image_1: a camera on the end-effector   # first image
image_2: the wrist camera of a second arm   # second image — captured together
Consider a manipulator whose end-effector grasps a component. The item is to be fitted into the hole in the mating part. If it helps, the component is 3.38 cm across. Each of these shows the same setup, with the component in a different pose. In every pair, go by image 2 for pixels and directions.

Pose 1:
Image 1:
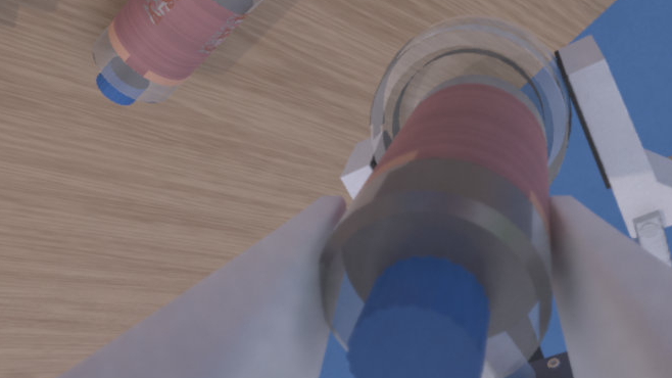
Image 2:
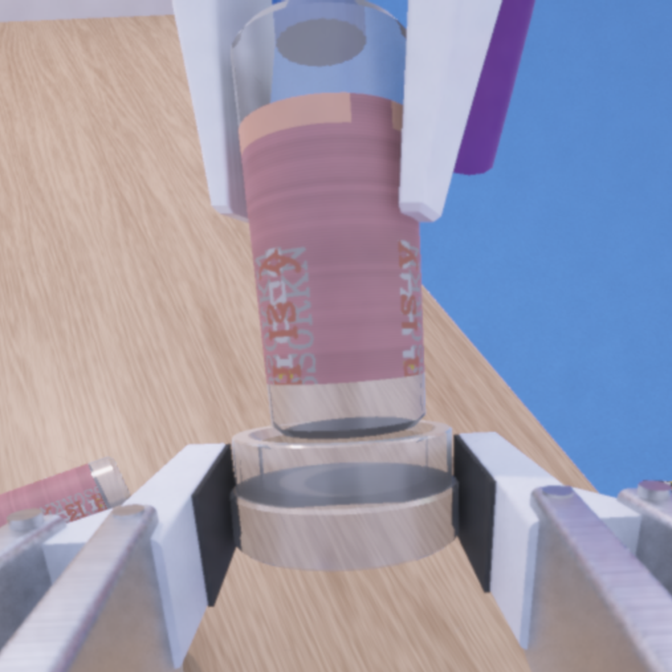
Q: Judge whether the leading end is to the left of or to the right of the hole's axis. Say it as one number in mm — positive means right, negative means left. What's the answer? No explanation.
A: 2
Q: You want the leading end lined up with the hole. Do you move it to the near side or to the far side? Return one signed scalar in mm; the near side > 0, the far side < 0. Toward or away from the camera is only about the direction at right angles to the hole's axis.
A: -3
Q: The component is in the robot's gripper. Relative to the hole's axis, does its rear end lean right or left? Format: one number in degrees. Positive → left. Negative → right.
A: 1.6

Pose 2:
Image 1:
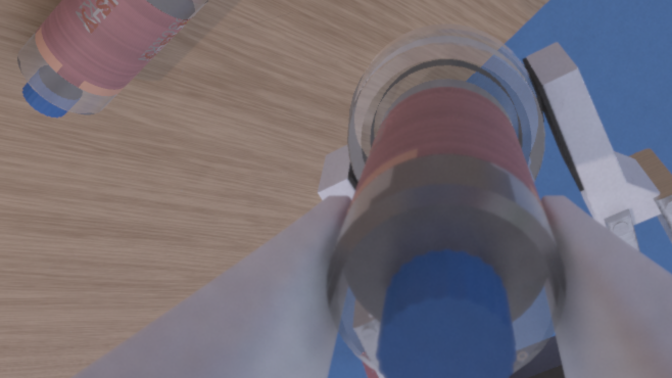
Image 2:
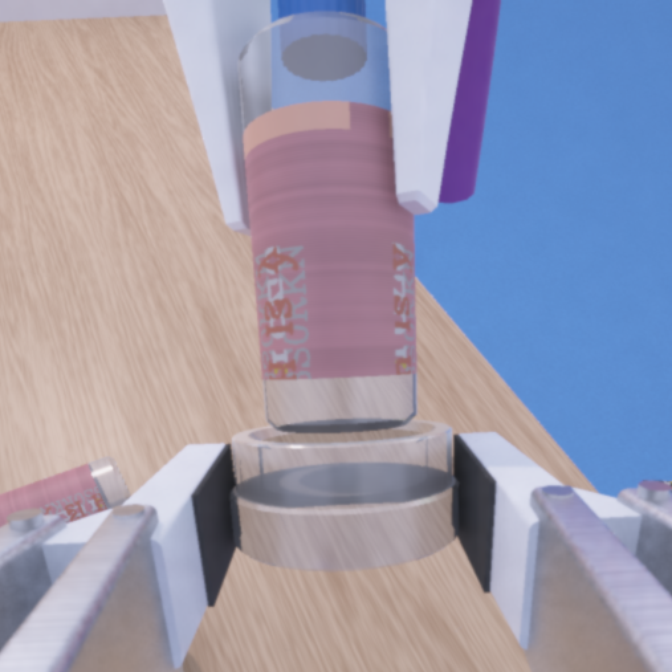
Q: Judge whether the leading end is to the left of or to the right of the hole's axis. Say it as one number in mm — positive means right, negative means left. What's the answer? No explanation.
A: 0
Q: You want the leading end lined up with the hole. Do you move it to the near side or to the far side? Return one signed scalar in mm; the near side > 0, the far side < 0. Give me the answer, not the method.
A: 0
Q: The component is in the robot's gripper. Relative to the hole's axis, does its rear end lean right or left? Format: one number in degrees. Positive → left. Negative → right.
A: 0.0

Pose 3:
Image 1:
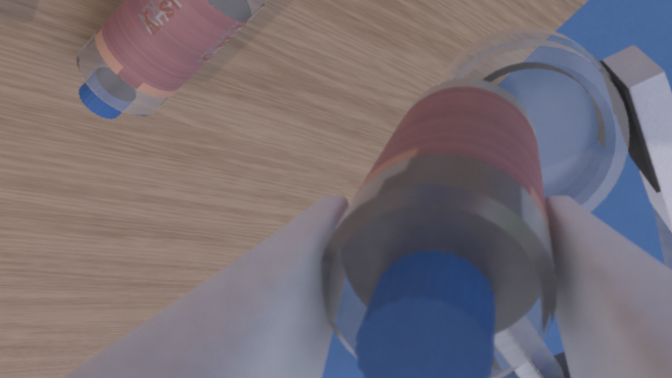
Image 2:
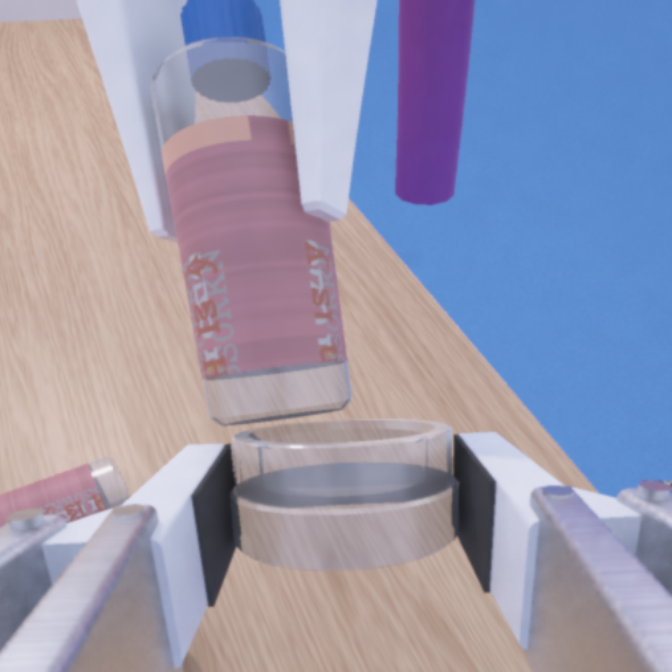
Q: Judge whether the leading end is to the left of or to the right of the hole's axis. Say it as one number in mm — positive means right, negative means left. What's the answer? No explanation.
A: -13
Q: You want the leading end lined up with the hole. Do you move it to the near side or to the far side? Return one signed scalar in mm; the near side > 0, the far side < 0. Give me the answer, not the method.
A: 9
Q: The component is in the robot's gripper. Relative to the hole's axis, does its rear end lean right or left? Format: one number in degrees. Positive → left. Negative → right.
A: 4.8
